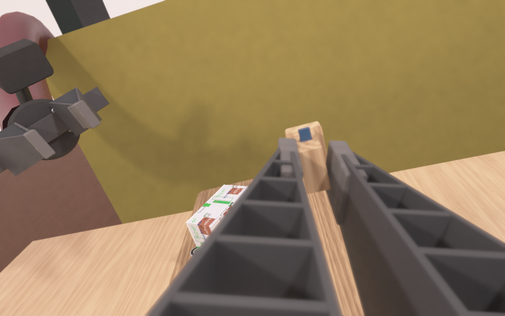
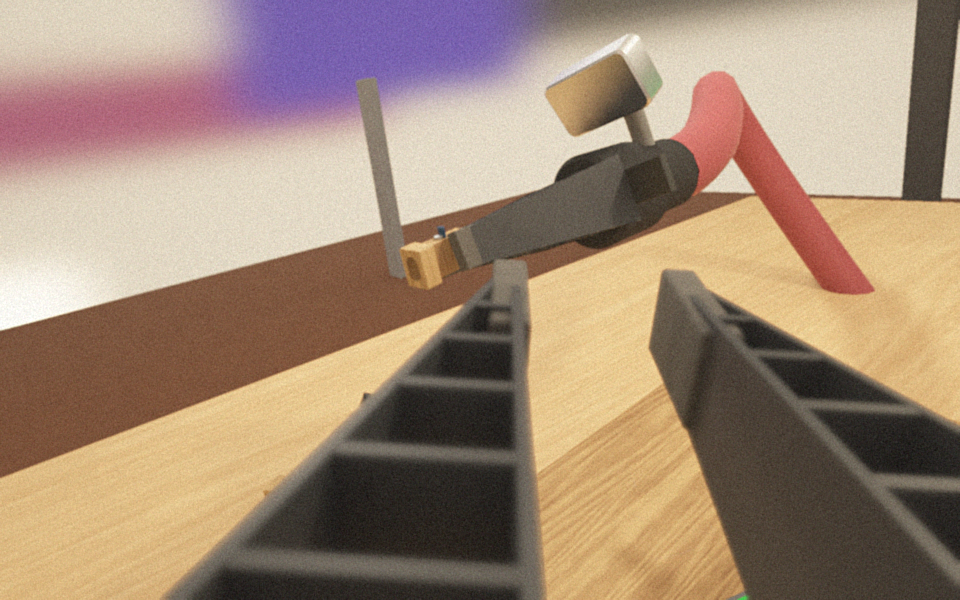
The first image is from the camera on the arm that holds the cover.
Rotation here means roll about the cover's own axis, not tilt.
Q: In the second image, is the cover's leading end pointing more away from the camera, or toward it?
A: toward
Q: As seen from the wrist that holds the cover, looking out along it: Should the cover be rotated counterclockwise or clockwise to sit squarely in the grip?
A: clockwise
